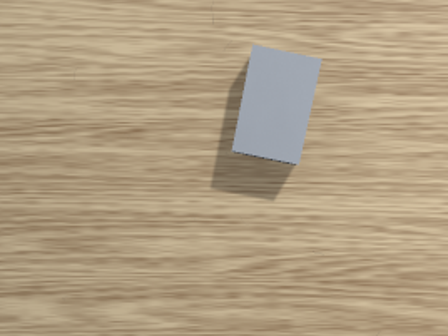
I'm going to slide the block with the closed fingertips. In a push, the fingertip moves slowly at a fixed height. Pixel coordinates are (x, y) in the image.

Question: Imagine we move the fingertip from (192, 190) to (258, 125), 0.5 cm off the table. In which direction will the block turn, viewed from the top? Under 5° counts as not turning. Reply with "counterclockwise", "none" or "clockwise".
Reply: none
